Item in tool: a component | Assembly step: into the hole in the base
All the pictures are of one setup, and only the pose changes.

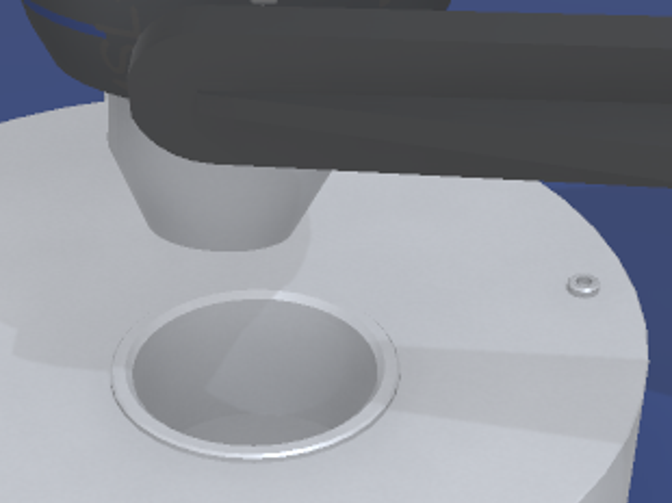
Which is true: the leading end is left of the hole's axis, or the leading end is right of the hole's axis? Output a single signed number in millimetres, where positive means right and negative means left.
-4
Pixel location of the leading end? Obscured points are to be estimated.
[220, 223]
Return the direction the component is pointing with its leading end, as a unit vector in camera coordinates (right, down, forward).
[-0.04, 0.86, 0.51]
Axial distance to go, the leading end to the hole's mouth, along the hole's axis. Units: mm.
23 mm

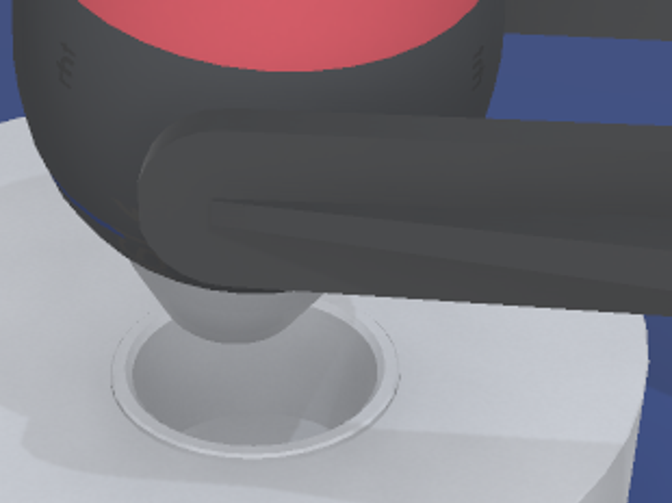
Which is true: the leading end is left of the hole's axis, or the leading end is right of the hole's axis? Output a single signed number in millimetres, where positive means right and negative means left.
-3
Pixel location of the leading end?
[231, 291]
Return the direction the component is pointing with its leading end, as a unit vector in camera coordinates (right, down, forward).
[-0.06, 0.61, 0.79]
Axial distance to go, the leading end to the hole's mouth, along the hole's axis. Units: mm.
13 mm

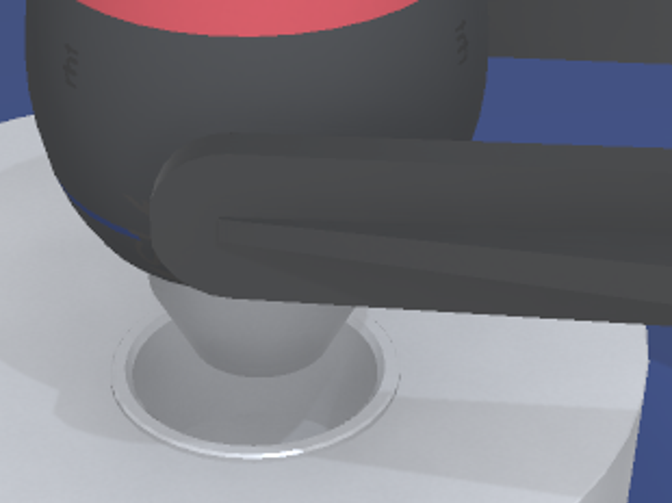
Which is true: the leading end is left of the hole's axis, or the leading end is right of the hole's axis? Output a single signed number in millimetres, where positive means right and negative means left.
1
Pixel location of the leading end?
[260, 335]
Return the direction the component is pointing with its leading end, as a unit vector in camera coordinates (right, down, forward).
[0.03, 0.75, 0.66]
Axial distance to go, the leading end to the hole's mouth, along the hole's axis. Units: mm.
4 mm

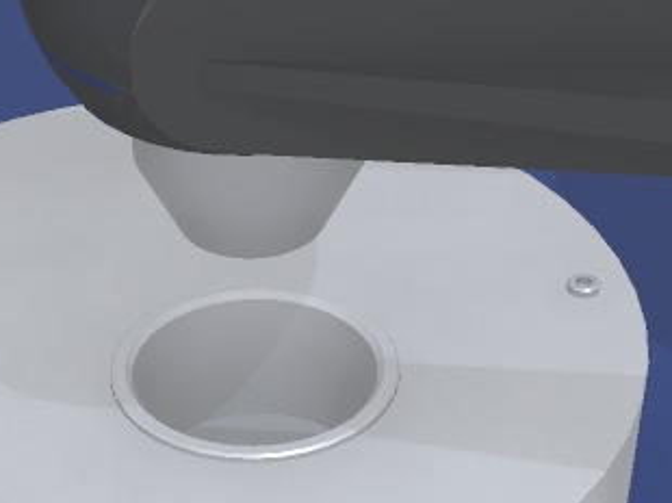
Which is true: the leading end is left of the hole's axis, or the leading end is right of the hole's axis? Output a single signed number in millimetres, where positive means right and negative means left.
0
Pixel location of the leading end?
[251, 217]
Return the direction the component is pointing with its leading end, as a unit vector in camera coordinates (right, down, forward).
[0.03, 0.75, 0.66]
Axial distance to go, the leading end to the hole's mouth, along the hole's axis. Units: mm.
24 mm

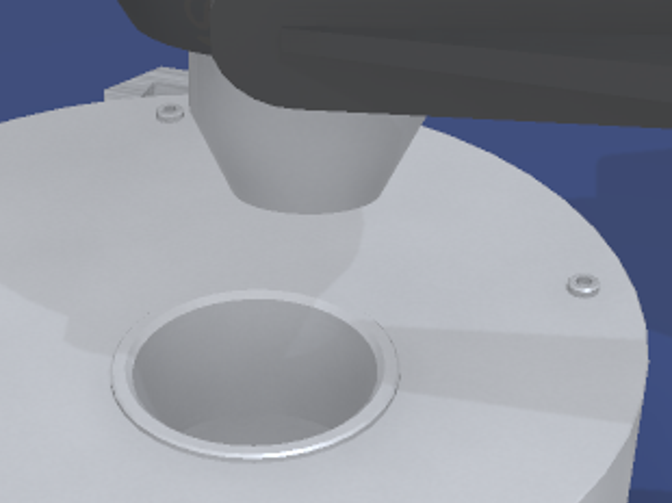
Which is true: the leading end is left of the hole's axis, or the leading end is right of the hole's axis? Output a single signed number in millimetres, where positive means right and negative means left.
7
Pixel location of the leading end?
[306, 188]
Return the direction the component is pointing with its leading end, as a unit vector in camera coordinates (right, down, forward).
[0.00, 0.87, 0.49]
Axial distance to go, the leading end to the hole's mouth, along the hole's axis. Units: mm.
29 mm

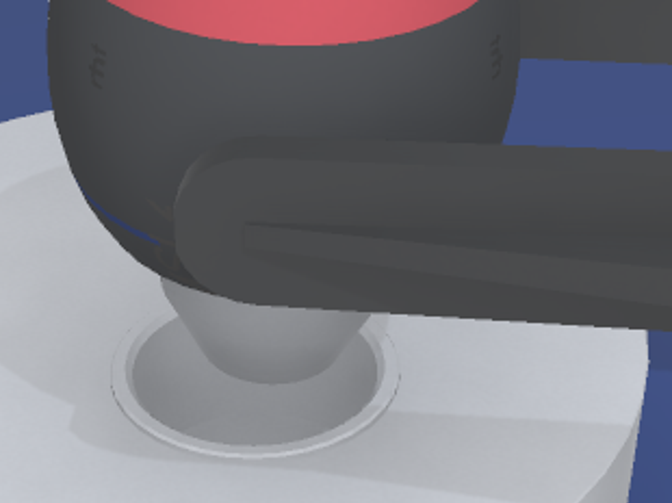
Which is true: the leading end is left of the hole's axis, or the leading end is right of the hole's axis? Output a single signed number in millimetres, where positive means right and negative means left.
2
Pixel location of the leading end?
[270, 340]
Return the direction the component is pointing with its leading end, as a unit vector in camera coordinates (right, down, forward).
[-0.01, 0.74, 0.68]
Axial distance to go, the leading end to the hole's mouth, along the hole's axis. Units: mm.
6 mm

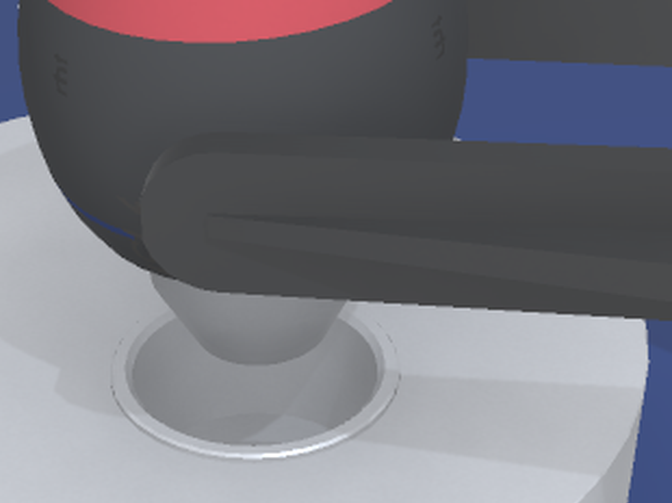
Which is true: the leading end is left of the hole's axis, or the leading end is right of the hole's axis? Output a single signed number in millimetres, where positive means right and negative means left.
1
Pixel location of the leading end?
[261, 323]
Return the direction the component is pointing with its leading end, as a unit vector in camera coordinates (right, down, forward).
[0.07, 0.73, 0.67]
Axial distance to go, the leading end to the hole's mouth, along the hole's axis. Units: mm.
1 mm

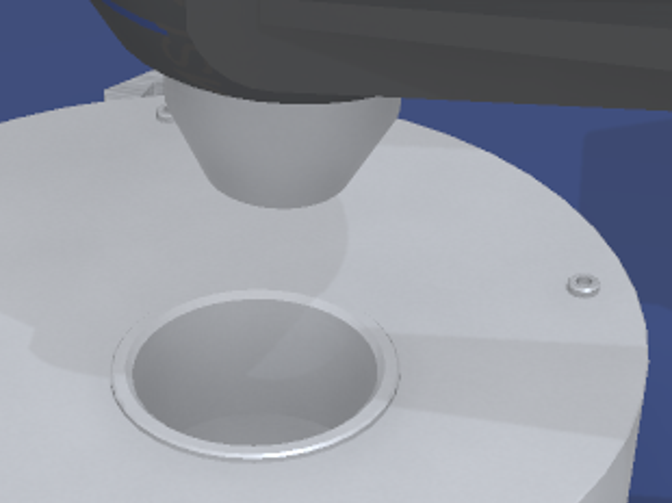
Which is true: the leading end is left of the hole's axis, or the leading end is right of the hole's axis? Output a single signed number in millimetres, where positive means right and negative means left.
3
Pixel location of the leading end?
[277, 167]
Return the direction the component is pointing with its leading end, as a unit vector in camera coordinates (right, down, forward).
[-0.03, 0.73, 0.68]
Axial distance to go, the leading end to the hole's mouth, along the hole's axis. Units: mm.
29 mm
